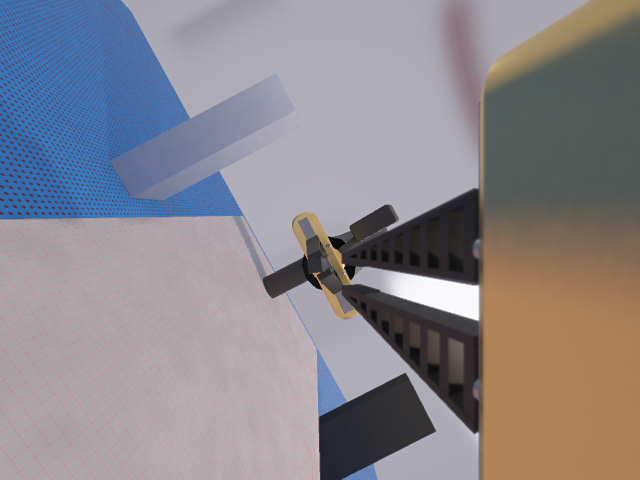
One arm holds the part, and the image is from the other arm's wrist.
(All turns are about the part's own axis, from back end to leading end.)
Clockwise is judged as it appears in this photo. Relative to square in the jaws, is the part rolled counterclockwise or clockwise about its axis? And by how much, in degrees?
19.8 deg clockwise
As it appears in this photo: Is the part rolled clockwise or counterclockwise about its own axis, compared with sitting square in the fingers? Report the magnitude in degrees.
19.8 deg clockwise
